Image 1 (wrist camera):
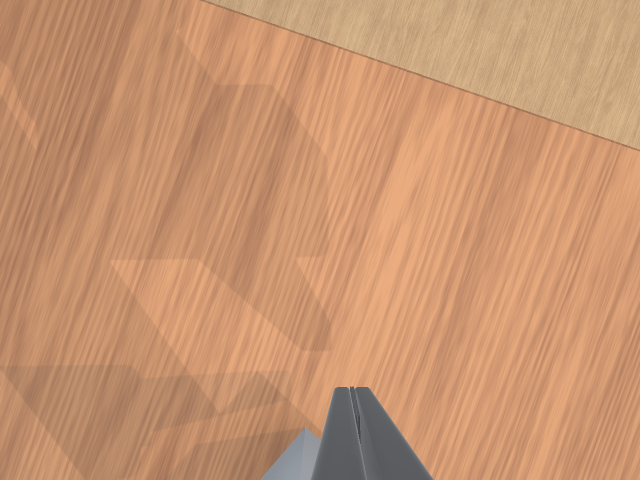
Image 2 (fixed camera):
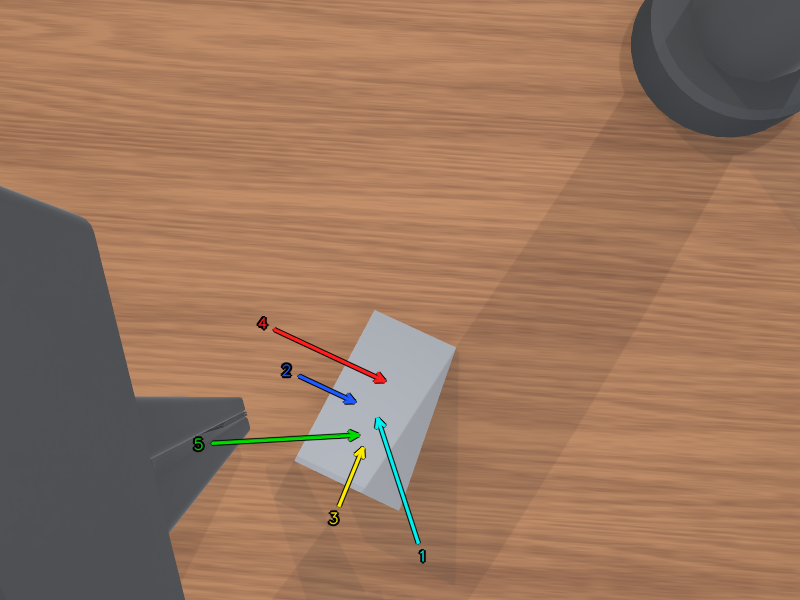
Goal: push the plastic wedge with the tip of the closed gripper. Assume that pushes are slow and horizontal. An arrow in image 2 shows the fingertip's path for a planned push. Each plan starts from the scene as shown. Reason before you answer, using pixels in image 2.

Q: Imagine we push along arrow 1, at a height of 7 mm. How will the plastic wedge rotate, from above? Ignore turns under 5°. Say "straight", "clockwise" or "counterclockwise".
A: Center of mass: (376, 414)
Path: (418, 542) to (377, 419)
Looking along the push, its line passes 1 mm left of the center of mass.
That leaves almost no lever to turn it.
Answer: straight

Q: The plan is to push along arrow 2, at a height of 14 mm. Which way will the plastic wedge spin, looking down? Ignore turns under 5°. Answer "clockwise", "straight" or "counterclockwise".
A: Center of mass: (376, 414)
Path: (299, 376) to (354, 401)
The line of the push goes through the center of mass.
That leaves almost no lever to turn it.
Answer: straight

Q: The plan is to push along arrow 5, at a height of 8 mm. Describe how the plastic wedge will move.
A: Center of mass: (376, 414)
Path: (212, 443) to (357, 435)
Looking along the push, its line passes 10 mm right of the center of mass.
Pushing on the right turns it counterclockwise.
Answer: It slides, and turns counterclockwise by about 20° (seen from above).
